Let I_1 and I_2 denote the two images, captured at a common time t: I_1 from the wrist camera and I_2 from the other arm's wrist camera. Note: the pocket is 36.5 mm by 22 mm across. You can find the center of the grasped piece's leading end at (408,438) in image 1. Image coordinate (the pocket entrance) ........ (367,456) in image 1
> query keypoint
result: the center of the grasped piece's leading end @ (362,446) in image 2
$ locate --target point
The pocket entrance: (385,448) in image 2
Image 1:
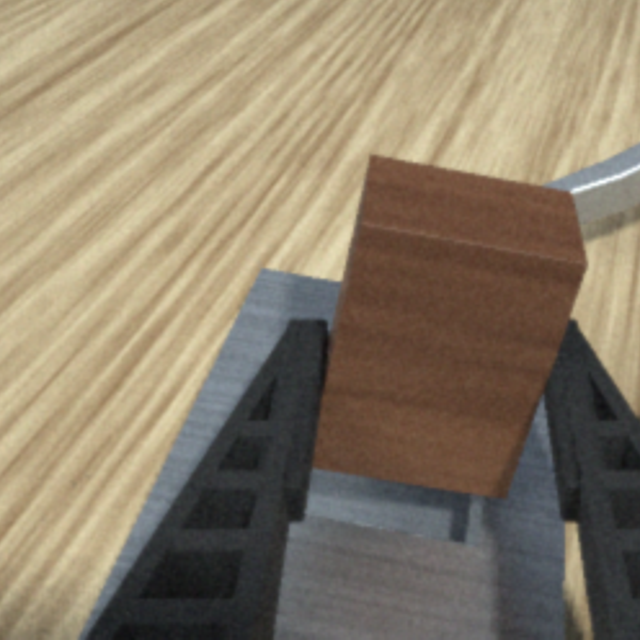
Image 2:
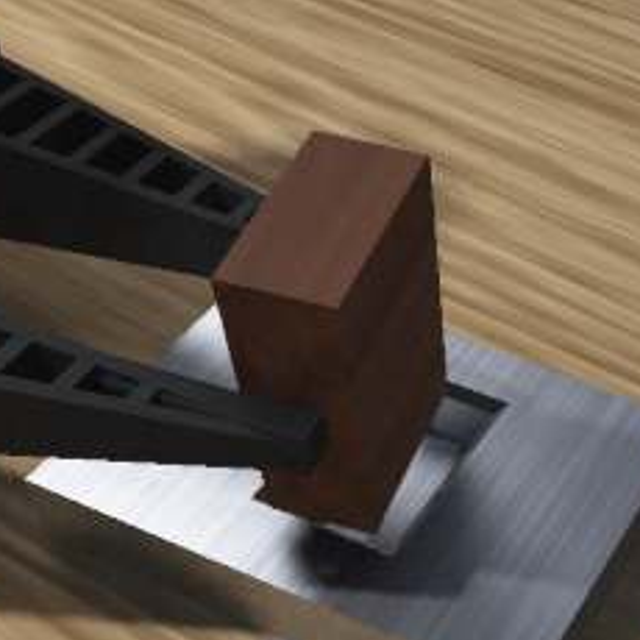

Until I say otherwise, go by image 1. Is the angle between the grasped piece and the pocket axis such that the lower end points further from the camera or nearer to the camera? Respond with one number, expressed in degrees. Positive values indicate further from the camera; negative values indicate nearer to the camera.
1

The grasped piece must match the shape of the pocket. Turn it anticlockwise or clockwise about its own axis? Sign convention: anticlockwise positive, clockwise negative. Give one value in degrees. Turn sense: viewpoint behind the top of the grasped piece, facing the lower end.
-8

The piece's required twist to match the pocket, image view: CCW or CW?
CW

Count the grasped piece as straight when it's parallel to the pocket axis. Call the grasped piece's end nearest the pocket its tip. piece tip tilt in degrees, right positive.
-6

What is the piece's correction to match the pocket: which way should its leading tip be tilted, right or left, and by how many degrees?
Right, 6 degrees

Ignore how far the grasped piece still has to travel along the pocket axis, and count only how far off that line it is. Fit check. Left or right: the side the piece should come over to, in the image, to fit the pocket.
Left

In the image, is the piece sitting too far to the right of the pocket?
Yes

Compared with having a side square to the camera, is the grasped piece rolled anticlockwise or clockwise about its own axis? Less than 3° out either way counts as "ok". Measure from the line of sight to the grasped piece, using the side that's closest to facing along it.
anticlockwise
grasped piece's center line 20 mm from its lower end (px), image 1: (434,347)
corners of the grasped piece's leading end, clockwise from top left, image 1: (318,382), (499,412), (505,499), (306,468)
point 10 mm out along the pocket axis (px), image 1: (371,411)
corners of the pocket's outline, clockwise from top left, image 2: (383,365), (494,406), (387,544), (268,495)
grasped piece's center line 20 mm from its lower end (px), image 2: (348,359)
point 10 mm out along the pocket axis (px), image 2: (384,404)
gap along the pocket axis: 6 mm
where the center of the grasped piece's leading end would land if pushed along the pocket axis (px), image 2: (363,472)
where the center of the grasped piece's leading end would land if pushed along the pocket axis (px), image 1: (405,465)

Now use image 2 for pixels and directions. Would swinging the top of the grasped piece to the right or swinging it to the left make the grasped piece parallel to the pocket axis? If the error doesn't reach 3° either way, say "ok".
right
